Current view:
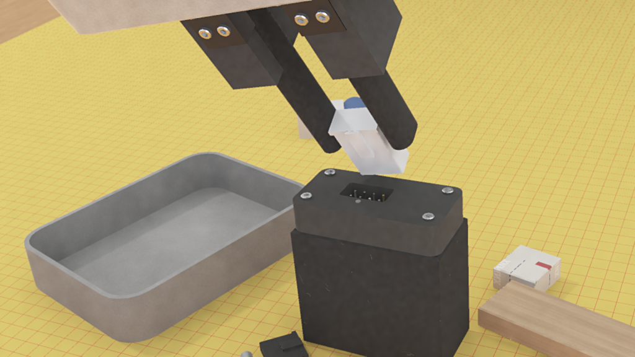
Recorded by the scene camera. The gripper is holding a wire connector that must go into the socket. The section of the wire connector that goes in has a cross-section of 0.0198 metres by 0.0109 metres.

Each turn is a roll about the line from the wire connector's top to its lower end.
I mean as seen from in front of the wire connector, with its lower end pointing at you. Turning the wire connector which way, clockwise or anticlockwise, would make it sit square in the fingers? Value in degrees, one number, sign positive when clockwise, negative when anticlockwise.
0
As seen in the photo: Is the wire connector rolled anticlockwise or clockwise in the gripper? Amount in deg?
0°
